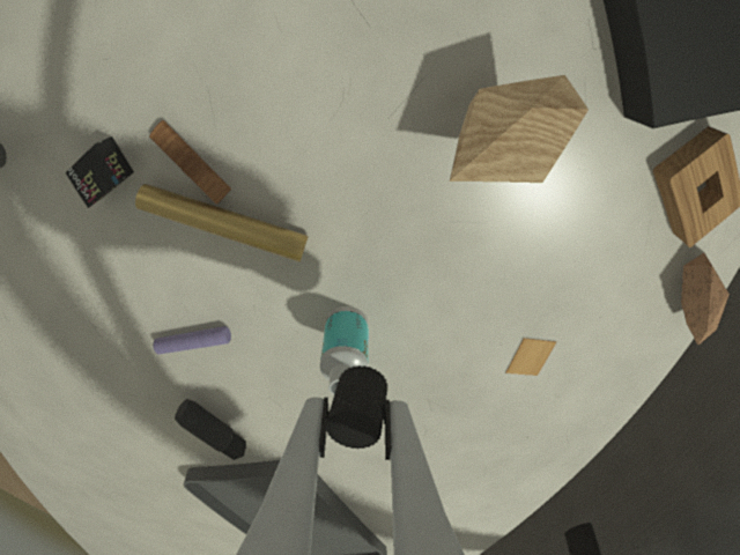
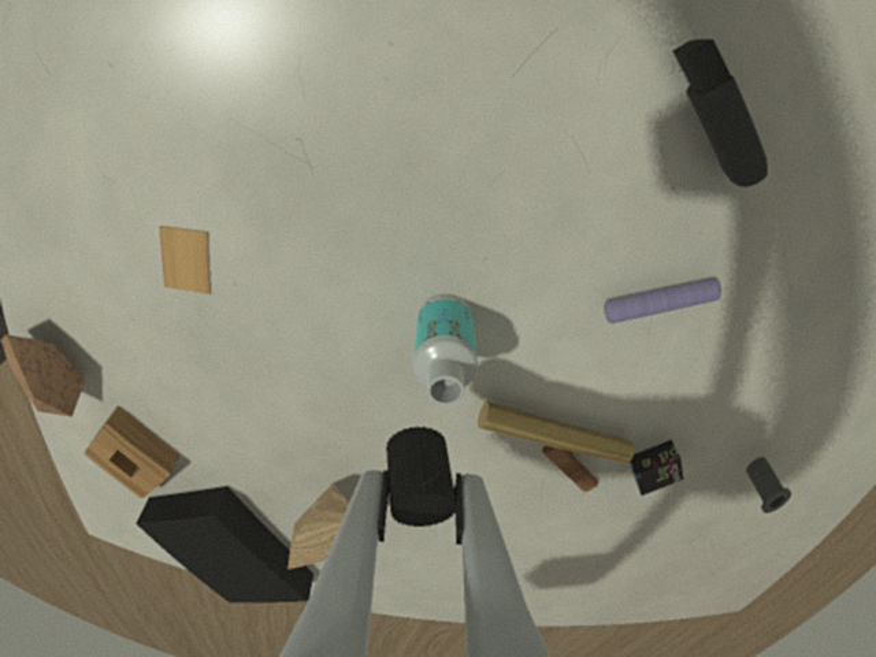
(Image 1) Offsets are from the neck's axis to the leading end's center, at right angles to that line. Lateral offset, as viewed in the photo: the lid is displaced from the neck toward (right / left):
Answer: Right
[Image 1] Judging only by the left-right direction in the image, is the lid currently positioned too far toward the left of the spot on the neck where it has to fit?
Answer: No
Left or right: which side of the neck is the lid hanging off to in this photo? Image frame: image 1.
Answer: right
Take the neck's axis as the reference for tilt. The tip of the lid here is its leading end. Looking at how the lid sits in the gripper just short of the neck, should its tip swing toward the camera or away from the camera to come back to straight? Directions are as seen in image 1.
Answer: Its tip should swing 6° toward the camera.
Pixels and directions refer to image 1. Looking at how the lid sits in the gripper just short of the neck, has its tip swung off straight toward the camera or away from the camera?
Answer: Its tip has swung 6° away from the camera.
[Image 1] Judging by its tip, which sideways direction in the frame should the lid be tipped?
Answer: Left
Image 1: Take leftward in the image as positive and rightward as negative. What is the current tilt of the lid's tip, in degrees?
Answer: -7°
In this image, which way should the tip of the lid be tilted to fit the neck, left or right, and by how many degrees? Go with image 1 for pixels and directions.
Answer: Left, 7 degrees
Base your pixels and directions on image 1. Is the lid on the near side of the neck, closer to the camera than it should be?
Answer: Yes
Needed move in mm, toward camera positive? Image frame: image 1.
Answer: -15 mm
